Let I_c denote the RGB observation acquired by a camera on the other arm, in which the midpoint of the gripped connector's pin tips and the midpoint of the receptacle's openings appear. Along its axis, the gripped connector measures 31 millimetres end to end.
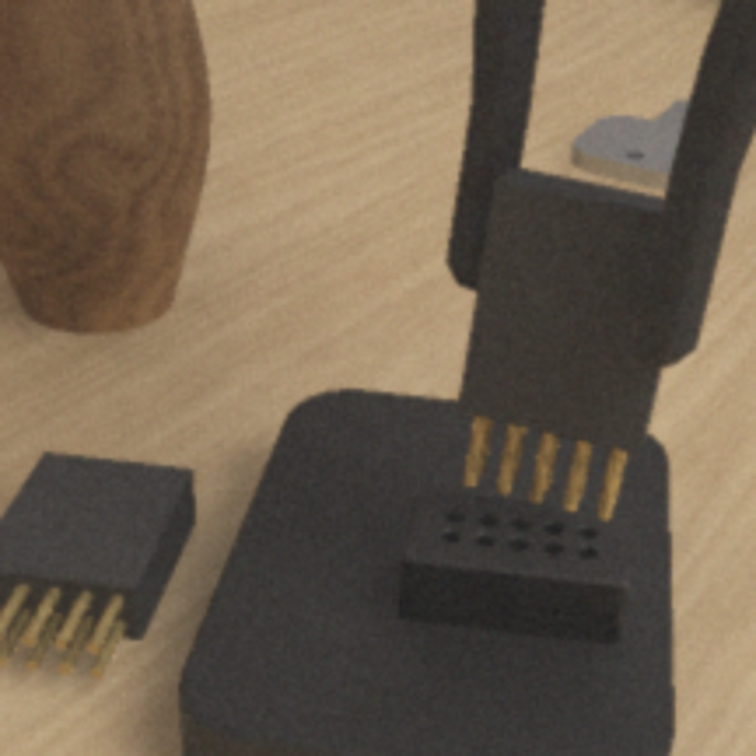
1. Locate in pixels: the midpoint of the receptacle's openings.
(520, 533)
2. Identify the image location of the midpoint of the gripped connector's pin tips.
(539, 493)
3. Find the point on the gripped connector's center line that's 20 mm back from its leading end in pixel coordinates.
(576, 307)
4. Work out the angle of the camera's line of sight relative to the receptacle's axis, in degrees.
54
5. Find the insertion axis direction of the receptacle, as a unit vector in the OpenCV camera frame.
[-0.06, 0.82, 0.57]
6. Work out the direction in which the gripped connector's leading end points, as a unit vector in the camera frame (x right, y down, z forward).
[-0.16, 0.90, 0.41]
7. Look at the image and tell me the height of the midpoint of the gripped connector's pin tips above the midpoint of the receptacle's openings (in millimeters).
4.1
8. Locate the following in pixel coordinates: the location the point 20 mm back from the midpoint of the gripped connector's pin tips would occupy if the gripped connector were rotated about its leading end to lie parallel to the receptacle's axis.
(559, 320)
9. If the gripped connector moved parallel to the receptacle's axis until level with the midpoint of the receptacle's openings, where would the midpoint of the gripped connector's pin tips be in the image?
(535, 525)
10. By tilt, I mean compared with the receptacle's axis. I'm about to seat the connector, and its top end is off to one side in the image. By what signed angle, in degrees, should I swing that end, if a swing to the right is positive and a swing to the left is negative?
-4°
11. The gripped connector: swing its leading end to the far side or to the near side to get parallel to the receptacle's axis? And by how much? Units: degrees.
11° to the far side
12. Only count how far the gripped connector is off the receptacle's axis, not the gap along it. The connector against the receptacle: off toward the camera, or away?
away
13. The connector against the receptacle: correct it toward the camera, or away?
toward the camera
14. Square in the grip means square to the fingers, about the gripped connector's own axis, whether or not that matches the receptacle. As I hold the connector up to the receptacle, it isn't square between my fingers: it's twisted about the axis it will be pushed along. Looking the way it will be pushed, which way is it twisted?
Counterclockwise
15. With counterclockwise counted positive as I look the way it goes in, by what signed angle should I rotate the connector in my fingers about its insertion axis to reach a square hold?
-30°
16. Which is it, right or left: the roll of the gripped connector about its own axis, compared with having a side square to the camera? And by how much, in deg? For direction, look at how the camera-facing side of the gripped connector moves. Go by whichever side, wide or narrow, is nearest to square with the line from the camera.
6° left
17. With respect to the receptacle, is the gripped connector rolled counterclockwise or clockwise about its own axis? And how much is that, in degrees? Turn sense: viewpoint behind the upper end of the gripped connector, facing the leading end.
9° clockwise
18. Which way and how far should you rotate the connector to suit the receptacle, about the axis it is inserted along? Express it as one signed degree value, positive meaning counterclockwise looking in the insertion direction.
+9°
